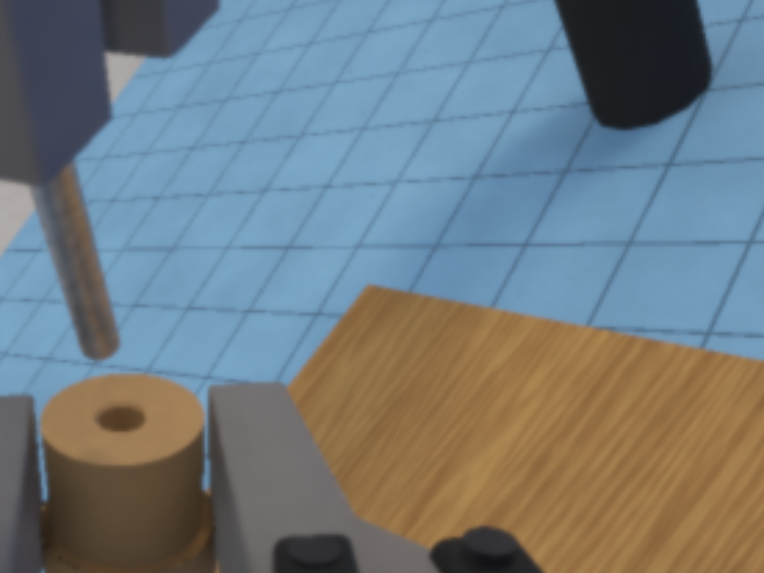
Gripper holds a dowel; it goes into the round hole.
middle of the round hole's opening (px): (121, 416)
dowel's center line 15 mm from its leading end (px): (74, 253)
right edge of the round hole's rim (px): (145, 415)
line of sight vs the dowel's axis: 36°
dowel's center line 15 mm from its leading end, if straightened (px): (92, 209)
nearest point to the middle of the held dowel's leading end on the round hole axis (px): (117, 320)
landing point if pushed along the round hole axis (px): (106, 443)

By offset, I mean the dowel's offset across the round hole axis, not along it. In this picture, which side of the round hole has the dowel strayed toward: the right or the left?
It has strayed toward the left.

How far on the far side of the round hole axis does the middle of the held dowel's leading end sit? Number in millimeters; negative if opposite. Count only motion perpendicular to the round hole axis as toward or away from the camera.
-5.2

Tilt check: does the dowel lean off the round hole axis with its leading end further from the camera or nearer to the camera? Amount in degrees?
25° further

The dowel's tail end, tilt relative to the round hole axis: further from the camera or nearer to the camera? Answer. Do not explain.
nearer

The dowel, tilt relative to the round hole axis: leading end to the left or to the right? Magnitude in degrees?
7° right

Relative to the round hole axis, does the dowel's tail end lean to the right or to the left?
left
